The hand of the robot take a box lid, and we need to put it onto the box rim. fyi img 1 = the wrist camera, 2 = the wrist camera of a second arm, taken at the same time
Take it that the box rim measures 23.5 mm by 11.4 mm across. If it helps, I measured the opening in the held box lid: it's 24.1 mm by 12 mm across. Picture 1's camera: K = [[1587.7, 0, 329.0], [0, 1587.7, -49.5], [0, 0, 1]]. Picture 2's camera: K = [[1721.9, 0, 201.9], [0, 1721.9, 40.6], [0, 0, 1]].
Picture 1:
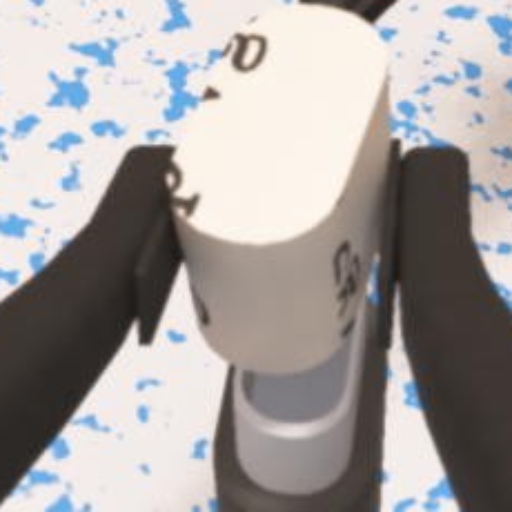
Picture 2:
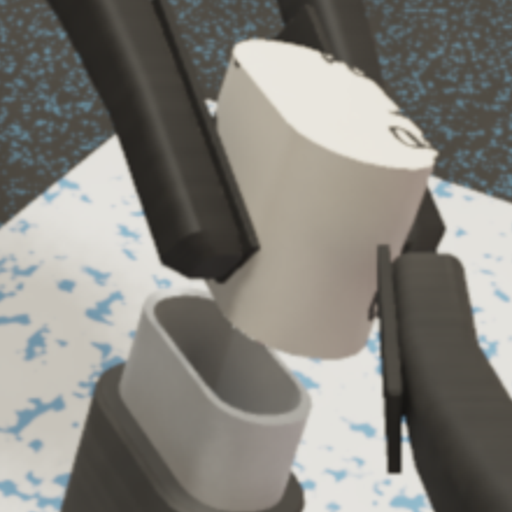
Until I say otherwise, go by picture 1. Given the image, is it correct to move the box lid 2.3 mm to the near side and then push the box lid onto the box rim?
No. Tilt the box lid's rear end 4 degrees right, pivoting on its leading end. Roll it 10 degrees counterclockwise, as seen from its rear end. Then make that move, and slide it straight on.
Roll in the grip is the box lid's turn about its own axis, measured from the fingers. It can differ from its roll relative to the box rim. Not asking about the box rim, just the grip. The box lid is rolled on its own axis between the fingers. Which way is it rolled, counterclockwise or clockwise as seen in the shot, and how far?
Clockwise, 14°
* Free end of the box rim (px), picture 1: (302, 330)
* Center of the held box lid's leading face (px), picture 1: (298, 252)
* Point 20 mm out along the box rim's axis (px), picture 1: (300, 202)
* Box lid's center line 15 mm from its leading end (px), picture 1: (285, 153)
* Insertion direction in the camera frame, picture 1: [0.00, 0.74, 0.68]
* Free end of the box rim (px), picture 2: (226, 352)
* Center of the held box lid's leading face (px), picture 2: (267, 284)
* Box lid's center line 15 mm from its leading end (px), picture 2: (315, 149)
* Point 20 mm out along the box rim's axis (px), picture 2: (280, 180)
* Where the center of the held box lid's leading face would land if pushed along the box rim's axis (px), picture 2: (241, 365)
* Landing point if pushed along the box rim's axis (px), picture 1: (299, 310)
